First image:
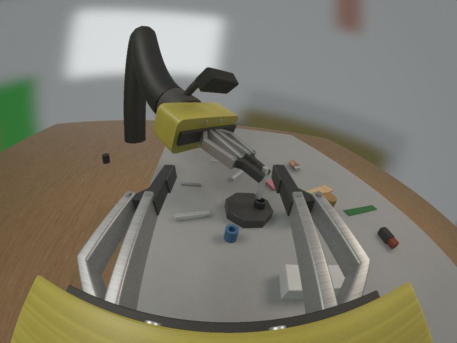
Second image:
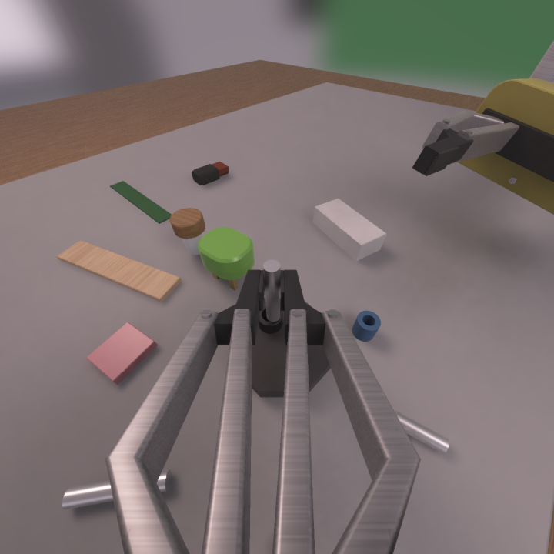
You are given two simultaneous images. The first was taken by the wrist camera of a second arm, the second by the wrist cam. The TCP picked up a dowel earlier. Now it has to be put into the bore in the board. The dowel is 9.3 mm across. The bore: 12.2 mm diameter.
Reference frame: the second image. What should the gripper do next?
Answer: Shift the dowel 2.3 mm left and 4.0 mm to the far side. Then push it straight in.
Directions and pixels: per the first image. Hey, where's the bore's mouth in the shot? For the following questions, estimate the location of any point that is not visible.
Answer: [260, 200]
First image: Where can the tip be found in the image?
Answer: [258, 197]
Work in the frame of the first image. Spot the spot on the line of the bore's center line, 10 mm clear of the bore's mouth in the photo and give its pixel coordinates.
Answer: [262, 194]
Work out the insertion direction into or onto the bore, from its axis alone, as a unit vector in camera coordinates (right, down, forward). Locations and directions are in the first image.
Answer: [-0.13, 0.89, 0.43]
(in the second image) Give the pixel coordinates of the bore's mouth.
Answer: [270, 314]
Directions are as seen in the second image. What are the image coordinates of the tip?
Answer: [273, 316]
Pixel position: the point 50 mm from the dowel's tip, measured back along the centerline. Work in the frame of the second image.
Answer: [271, 266]
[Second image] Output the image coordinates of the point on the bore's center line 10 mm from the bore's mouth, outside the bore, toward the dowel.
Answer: [269, 306]
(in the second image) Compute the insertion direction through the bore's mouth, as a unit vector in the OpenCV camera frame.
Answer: [0.00, 0.65, 0.76]
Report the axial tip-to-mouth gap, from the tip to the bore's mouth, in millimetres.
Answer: 4.0 mm
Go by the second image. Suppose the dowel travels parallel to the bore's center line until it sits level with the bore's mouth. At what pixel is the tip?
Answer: [273, 319]
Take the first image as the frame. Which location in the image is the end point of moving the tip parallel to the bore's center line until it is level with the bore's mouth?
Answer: [257, 199]
